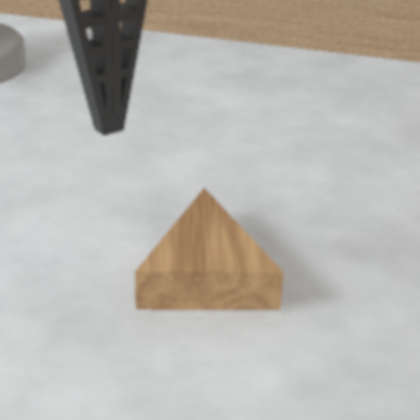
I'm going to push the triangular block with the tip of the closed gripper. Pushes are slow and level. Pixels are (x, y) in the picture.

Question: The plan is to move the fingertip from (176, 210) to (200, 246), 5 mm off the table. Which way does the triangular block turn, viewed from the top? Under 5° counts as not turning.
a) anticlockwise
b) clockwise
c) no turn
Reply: b
